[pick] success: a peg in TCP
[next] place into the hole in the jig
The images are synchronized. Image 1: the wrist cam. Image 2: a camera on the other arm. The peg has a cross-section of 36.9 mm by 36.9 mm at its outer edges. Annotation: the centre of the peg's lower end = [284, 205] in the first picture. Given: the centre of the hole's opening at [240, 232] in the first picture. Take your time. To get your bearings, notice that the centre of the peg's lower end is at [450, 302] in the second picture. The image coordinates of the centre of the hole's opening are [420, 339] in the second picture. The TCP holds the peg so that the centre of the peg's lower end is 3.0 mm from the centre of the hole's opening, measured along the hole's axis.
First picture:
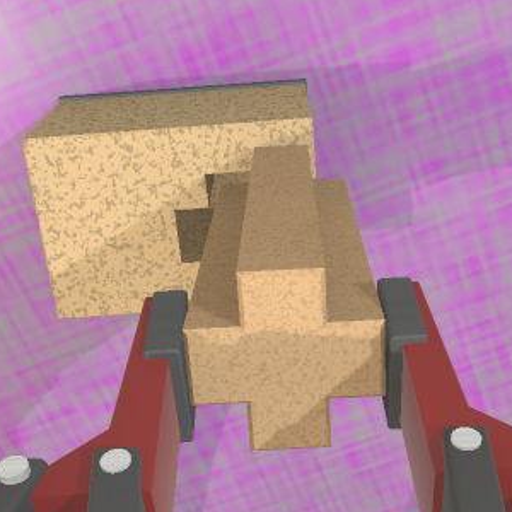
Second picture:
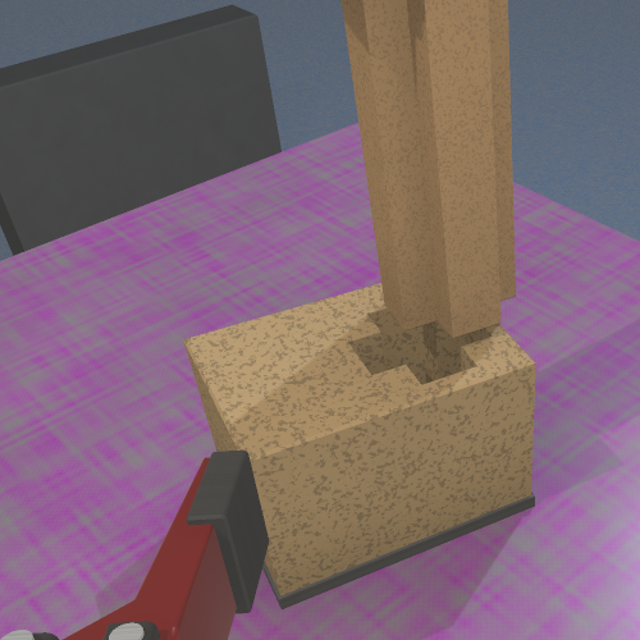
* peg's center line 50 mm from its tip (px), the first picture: [284, 258]
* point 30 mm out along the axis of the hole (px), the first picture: [237, 268]
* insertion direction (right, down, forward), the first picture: [-0.05, -0.42, 0.91]
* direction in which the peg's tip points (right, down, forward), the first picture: [-0.03, -0.38, 0.93]
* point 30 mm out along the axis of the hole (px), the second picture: [414, 250]
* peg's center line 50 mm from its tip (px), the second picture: [437, 143]
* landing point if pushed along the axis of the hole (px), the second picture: [451, 310]
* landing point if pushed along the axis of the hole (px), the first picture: [283, 202]

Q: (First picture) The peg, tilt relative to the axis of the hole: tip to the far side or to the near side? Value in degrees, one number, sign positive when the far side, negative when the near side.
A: 3

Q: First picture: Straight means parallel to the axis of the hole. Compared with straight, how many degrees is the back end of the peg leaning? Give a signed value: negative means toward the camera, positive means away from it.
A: -3°

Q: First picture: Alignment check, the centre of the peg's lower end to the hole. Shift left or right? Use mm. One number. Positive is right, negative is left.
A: -13.6

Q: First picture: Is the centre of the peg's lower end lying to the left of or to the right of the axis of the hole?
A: right

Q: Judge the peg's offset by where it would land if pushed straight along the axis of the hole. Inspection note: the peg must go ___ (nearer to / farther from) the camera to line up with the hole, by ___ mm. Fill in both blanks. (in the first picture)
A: Farther from, 9.9 mm

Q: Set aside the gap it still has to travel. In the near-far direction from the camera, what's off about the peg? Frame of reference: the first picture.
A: It's too near the camera.

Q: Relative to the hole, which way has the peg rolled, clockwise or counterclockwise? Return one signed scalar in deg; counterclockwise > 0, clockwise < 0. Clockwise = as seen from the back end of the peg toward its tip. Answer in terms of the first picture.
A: -1

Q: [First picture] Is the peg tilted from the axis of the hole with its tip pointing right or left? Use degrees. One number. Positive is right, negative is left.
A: 1

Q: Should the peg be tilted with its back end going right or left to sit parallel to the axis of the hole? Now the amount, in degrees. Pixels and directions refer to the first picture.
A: right, 1 deg
